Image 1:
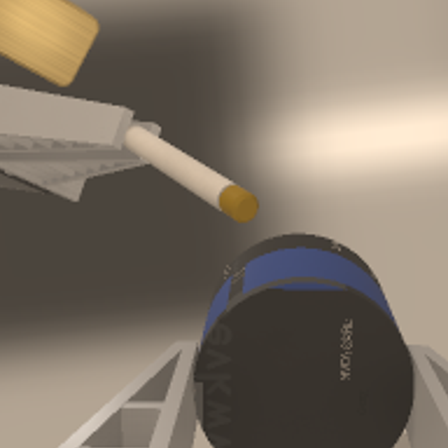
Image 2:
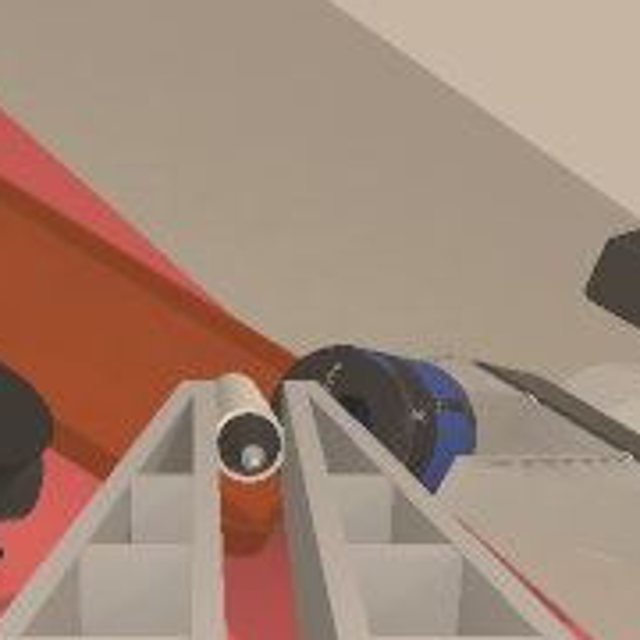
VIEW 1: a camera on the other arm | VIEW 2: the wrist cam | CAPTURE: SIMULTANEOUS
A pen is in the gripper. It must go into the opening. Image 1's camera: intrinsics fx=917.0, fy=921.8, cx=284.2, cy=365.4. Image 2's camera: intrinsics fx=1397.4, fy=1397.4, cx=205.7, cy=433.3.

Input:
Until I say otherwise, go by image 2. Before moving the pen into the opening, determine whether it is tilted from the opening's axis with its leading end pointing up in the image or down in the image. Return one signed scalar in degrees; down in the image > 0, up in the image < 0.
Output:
-4
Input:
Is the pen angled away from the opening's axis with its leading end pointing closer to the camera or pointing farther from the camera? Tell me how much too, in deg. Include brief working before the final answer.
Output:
Leading end at [232, 396]
50 mm back along its center line: [242, 425]
If it were straight, that would be at [36, 370]
The difference has a component of 175.7 px closer to the camera
At about 6.61 px/mm, that's 175.7 / 6.61 = 26.6 mm
Its rear end leans asin(26.6 / 50) = 32° that way, so its leading end points farther from the camera
Answer: Farther, 32°
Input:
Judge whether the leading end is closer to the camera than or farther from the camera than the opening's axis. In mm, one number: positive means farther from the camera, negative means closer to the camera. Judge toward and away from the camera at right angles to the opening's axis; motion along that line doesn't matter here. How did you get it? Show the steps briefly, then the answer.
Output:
Image 2: leading end at [232, 396], opening at [348, 419]
Image 1: leading end at [247, 209], opening at [289, 306]
Let g be the gap along the axis, d the offset away from image 2's camera, and s the offset downward in image 2
s ≈ -1.6 mm
In image 2 it looks 18.7 mm out along the axis: 0.43 g + 0.9 d + 0.01 s = 18.7
In image 1 it looks 25.3 mm out along the axis: 0.28 g - 0.46 d - 0.85 s = 25.3
Solving: g = 67.0 mm, d = -11.2 mm
Answer: -11.2
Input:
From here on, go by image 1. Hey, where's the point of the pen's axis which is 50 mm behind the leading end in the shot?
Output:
[164, 156]
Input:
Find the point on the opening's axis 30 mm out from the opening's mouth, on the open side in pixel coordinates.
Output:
[287, 268]
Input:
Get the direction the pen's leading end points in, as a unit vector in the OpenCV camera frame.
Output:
[0.52, 0.43, -0.74]
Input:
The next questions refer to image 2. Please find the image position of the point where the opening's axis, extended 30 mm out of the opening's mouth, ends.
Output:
[279, 411]
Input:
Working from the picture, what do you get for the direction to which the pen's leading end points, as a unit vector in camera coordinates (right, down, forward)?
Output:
[-0.01, -0.10, 1.00]
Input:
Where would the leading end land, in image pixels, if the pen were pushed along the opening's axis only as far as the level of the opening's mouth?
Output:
[402, 417]
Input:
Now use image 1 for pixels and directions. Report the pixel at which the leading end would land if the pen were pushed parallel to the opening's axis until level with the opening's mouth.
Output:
[236, 273]
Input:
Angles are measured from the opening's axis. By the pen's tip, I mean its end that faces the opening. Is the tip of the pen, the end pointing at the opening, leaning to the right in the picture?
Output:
Yes
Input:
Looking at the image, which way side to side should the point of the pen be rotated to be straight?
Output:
Left
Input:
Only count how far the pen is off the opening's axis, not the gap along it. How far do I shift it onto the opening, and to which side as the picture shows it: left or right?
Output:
9.8 mm to the right
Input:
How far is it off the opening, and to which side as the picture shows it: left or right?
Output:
9.8 mm to the left
